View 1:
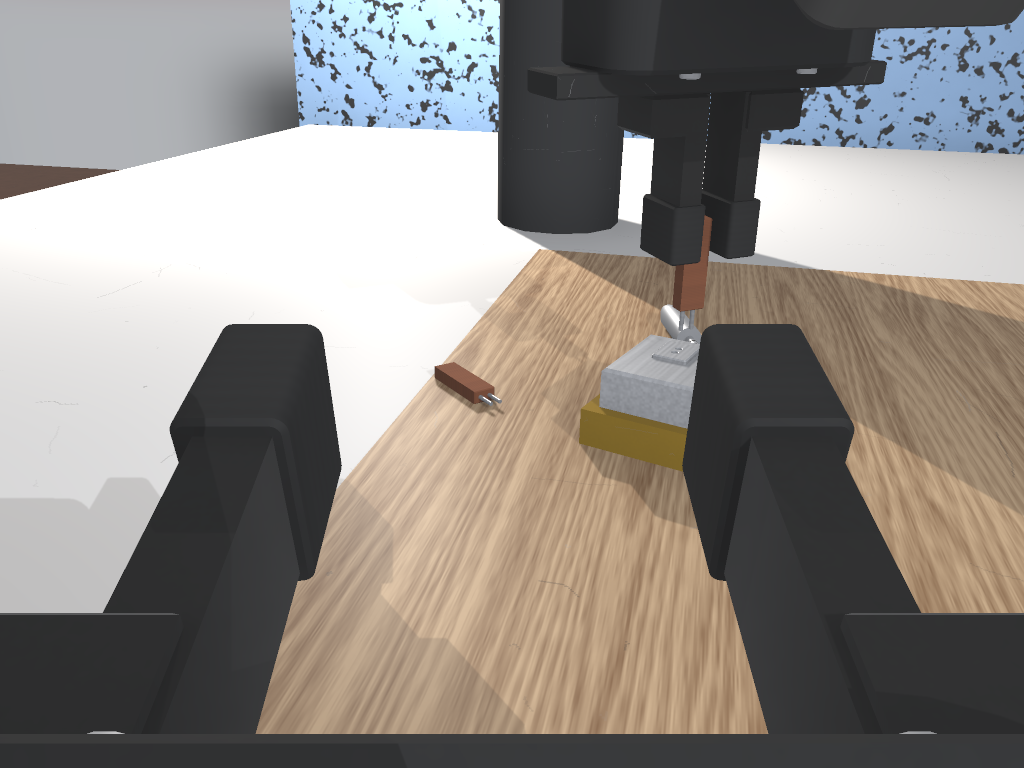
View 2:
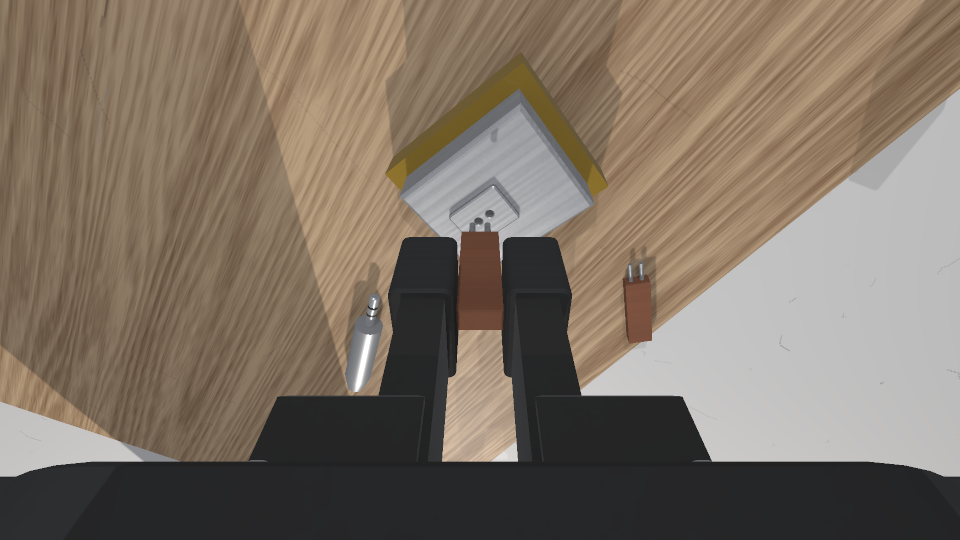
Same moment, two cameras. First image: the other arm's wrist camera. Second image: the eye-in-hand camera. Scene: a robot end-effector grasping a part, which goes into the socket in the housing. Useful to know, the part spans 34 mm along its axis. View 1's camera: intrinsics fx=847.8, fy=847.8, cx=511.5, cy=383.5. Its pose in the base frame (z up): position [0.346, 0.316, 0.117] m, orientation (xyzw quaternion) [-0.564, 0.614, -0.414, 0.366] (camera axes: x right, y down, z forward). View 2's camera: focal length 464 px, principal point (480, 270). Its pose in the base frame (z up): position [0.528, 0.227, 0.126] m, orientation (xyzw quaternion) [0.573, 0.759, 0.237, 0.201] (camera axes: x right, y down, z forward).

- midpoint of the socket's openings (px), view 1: (677, 350)
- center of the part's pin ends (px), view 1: (685, 329)
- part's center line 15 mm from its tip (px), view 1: (690, 281)
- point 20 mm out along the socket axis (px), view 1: (683, 287)
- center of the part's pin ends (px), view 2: (479, 224)
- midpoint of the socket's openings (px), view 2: (484, 217)
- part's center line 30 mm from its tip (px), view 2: (479, 306)
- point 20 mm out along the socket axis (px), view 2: (481, 264)
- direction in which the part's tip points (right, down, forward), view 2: [0.00, -0.56, 0.83]
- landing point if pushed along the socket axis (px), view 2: (481, 209)
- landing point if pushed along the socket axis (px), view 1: (683, 352)

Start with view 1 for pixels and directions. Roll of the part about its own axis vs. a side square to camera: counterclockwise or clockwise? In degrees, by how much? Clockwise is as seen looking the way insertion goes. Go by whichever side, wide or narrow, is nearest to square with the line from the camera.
Unclear from this view: somewhere between 8° counterclockwise and 37° counterclockwise. I'd look again from closer, or from another side.

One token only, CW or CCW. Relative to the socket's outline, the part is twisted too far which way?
CW

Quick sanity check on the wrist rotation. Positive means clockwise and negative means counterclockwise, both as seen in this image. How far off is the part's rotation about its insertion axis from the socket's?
39°

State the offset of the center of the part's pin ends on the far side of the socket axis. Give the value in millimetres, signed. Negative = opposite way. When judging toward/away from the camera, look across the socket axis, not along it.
-1.6

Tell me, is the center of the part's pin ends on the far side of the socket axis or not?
no

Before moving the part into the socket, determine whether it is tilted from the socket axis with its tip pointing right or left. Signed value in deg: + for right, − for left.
+1

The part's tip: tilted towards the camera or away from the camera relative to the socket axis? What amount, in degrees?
away, 3°

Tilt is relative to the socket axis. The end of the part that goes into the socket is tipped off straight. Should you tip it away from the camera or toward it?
toward

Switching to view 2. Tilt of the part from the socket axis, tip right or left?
left

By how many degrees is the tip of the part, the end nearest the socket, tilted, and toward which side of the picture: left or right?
2° to the left
